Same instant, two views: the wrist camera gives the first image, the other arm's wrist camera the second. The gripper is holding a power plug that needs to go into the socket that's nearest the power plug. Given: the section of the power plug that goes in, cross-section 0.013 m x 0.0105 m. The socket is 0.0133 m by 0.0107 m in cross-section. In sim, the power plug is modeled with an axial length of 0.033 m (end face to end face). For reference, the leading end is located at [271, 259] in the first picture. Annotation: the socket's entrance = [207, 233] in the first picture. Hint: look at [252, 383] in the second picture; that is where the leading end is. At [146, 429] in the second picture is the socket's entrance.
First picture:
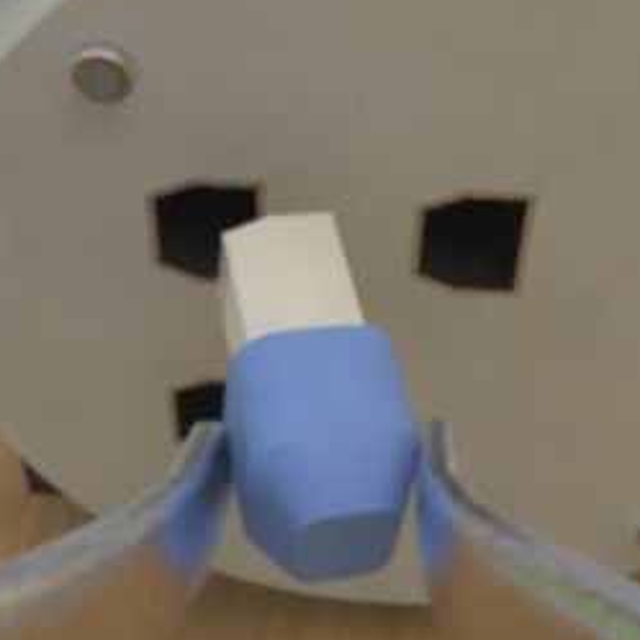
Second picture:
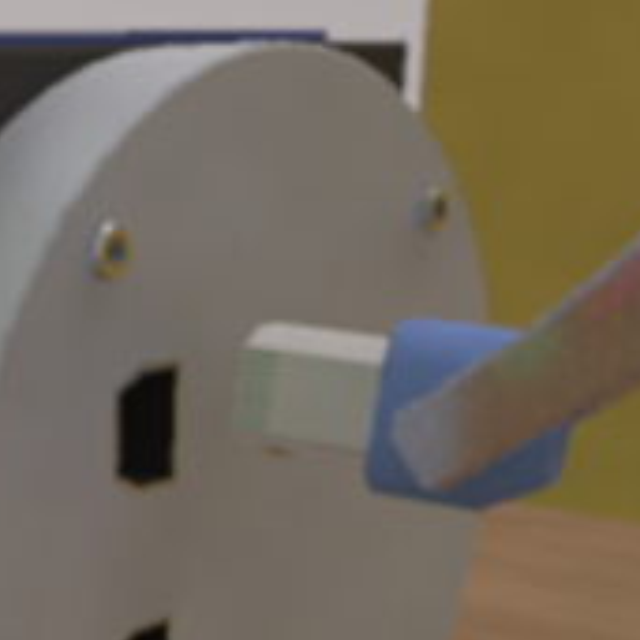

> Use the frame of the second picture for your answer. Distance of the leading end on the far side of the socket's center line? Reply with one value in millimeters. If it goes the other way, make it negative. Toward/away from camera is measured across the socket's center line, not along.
6.2

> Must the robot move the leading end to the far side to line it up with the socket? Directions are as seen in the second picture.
no

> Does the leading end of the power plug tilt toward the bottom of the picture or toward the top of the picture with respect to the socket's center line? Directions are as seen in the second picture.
up

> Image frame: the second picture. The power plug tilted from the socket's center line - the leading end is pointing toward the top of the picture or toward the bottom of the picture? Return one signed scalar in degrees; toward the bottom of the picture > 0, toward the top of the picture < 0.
-2

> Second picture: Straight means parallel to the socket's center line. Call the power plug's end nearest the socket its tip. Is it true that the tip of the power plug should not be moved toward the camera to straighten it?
Yes
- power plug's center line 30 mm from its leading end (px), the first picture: [337, 515]
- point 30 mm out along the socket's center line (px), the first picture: [179, 455]
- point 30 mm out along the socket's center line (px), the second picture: [384, 461]
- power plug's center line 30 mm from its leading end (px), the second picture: [528, 426]
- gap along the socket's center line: 8.9 mm
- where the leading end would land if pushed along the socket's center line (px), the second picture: [187, 376]
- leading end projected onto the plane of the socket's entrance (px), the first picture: [276, 199]

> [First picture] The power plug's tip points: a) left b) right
a
